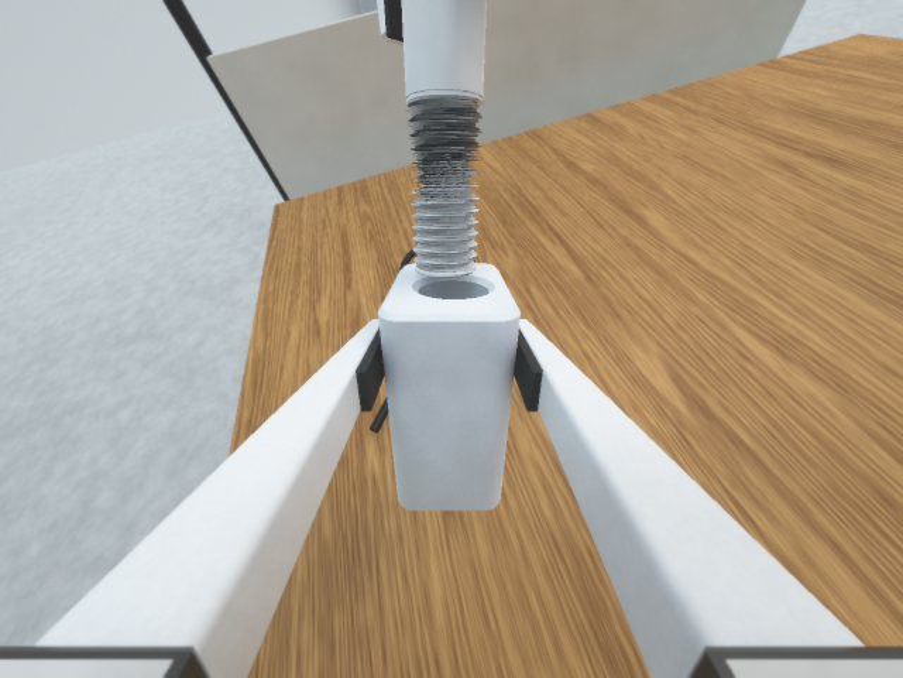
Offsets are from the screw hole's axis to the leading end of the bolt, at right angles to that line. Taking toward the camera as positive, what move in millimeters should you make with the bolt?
8.9 mm

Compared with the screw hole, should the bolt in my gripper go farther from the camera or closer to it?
It should go closer to the camera.

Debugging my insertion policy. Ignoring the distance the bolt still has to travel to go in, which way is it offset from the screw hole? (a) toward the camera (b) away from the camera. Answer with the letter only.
b

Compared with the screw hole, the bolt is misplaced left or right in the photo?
Left

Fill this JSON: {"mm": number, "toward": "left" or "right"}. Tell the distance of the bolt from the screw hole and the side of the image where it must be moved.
{"mm": 2.5, "toward": "right"}
